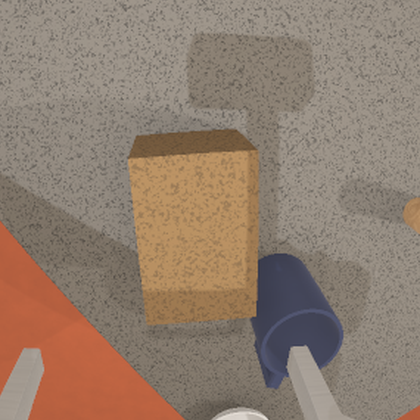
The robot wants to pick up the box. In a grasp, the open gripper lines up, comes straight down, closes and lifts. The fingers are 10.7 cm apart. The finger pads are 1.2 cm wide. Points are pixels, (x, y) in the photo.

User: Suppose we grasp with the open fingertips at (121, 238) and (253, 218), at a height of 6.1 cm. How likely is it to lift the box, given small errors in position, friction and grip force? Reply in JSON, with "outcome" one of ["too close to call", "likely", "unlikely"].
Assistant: {"outcome": "likely"}
